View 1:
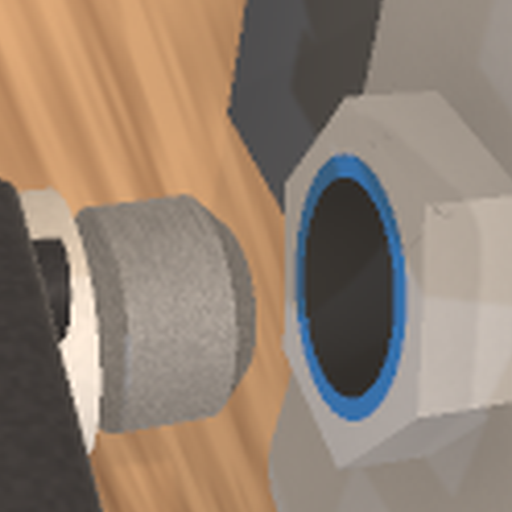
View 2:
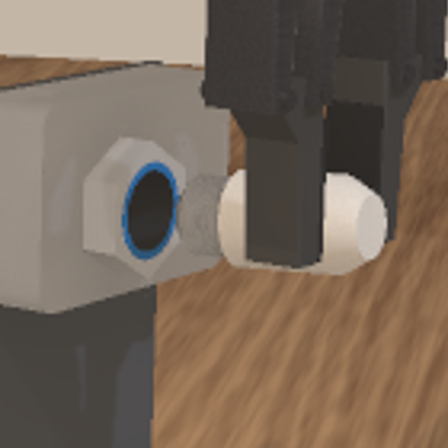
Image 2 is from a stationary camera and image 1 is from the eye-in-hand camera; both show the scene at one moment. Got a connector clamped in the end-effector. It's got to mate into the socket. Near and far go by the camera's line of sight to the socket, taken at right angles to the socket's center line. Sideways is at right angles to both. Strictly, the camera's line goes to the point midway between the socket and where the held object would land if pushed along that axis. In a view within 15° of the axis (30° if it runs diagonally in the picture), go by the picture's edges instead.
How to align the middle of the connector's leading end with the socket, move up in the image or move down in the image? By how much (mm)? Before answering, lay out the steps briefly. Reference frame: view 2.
Leading end at (190, 214), socket at (150, 211)
Gap along the axis ≈ 11.3 mm
Pushed straight in, it lands at (149, 207)
Its miss has a component of 3.0 px up in the image
Scale that way ≈ 4.31 px/mm
Offset = 3.0 / 4.31 = 0.7 mm
Answer: Down, 0.7 mm
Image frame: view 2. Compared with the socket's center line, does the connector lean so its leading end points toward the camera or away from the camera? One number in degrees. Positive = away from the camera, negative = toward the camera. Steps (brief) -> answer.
If it were straight, the connector would be seen about 57° from end-on
It's seen about 59° from end-on
Its tail end leans 59 - 57 = 2° away from the camera, so its leading end points toward the camera
Answer: -2
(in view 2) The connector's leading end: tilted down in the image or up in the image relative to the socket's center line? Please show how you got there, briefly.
Leading end at (190, 214)
30 mm back along its center line: (304, 222)
If it were straight, that would be at (301, 232)
The difference has a component of 10.3 px up in the image
At about 4.47 px/mm, that's 10.3 / 4.47 = 2.3 mm
Its tail end leans asin(2.3 / 30) = 4° that way, so its leading end points down in the image
Answer: Down
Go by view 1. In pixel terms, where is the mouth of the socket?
(345, 287)
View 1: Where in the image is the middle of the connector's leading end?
(226, 301)
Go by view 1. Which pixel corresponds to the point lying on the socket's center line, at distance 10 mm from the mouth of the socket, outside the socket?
(237, 298)
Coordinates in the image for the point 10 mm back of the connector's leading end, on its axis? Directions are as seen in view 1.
(110, 319)
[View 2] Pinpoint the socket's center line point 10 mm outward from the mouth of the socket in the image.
(186, 216)
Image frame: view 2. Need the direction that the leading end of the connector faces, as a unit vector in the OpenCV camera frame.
[-0.84, -0.09, 0.53]
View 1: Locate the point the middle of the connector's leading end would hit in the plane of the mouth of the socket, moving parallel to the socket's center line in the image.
(350, 289)
